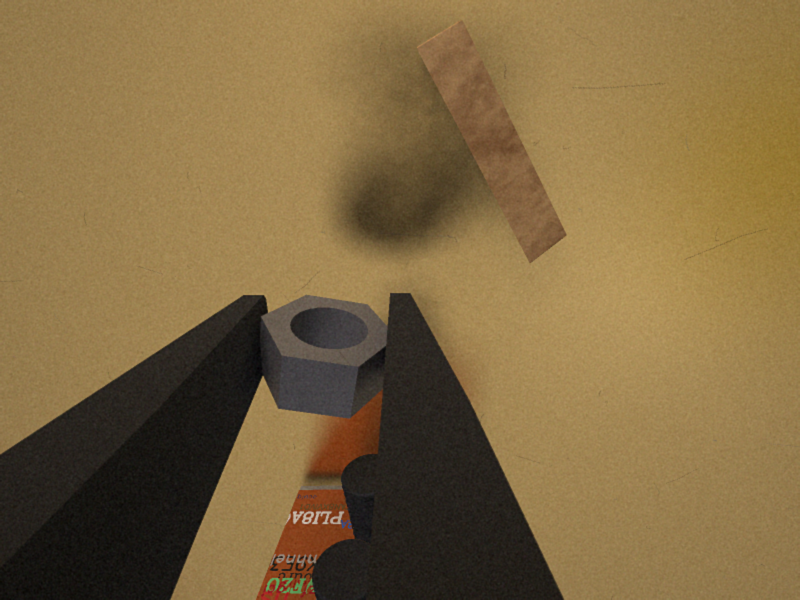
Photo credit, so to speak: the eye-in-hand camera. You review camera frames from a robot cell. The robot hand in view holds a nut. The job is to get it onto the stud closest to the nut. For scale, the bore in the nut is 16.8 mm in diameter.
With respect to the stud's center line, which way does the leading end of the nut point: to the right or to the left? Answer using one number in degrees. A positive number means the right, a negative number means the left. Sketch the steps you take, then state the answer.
Leading end at (323, 376)
10 mm back along its center line: (328, 340)
If it were straight, that would be at (314, 339)
The difference has a component of 12.9 px to the right
At about 4.6 px/mm, that's 12.9 / 4.6 = 2.8 mm
Its back end leans asin(2.8 / 10) = 16° that way, so its leading end points to the left
Final answer: -16

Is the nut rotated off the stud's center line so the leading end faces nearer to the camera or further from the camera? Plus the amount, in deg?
8 degrees further

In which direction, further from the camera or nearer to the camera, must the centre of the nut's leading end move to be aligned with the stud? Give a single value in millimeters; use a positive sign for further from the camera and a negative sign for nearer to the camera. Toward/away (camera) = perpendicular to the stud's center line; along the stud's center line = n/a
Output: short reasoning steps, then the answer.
Leading end at (323, 376), stud at (368, 472)
Gap along the axis ≈ 36.8 mm
Pushed straight on, it lands at (351, 494)
Its miss has a component of 16.4 px nearer to the camera
Scale that way ≈ 2.74 px/mm
Offset = 16.4 / 2.74 = 6.0 mm
Final answer: +6.0

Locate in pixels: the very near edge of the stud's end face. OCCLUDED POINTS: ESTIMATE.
(373, 491)

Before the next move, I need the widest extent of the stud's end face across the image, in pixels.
53

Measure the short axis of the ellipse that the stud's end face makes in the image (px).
38

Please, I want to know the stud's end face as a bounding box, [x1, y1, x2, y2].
[342, 453, 394, 493]

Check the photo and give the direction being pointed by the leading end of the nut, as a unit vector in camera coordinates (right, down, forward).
[-0.17, 0.87, 0.46]

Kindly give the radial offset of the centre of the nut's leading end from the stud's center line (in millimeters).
8.1
